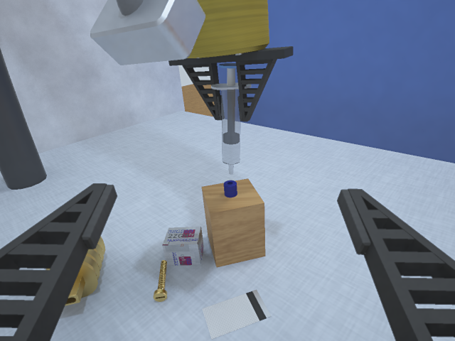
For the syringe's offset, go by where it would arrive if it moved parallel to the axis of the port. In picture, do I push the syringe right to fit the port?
No
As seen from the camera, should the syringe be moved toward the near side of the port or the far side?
far
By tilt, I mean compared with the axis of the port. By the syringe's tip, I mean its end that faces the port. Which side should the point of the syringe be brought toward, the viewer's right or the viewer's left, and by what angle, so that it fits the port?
The viewer's right, 4°
